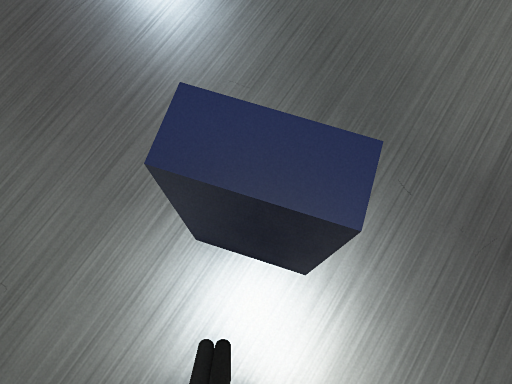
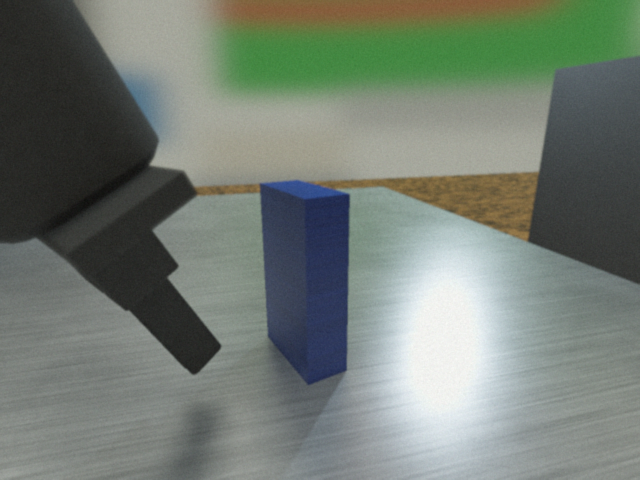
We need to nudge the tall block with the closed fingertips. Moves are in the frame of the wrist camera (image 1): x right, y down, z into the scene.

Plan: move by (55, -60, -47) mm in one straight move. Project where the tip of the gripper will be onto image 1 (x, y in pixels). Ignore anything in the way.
(505, 124)

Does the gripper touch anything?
Yes
